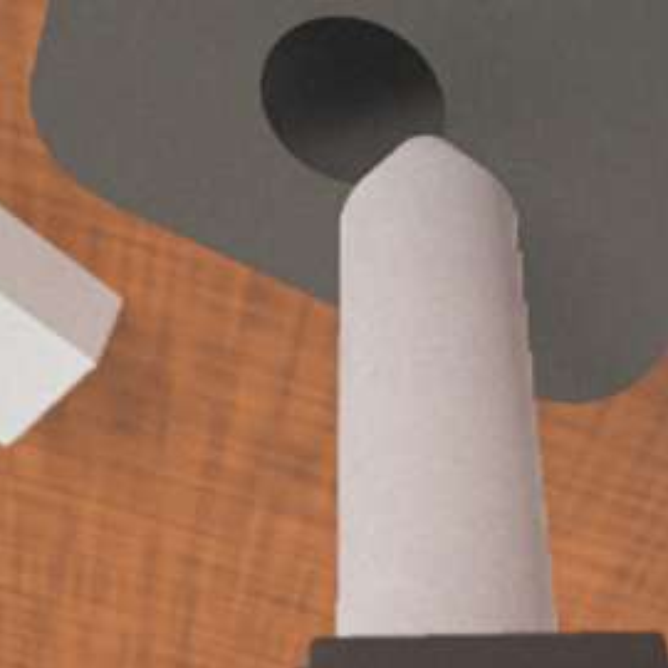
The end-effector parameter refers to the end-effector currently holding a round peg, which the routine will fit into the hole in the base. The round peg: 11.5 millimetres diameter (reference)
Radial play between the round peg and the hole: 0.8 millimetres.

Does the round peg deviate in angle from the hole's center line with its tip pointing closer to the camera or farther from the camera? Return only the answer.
Farther
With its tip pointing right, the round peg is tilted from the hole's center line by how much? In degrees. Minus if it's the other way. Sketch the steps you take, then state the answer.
Tip at (425, 166)
30 mm back along its center line: (440, 487)
If it were straight, that would be at (326, 493)
The difference has a component of 104.5 px right
At about 17.52 px/mm, that's 104.5 / 17.52 = 6.0 mm
Its tail end leans asin(6.0 / 30) = 12° that way, so its tip points left
Final answer: -12
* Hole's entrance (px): (352, 104)
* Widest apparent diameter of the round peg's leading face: 69 px
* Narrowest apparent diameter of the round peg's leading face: 60 px
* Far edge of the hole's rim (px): (330, 178)
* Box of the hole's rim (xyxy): [260, 16, 445, 184]
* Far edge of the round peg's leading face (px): (416, 195)
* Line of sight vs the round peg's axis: 35°
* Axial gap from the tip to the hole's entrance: 3.7 mm
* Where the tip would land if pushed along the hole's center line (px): (435, 132)
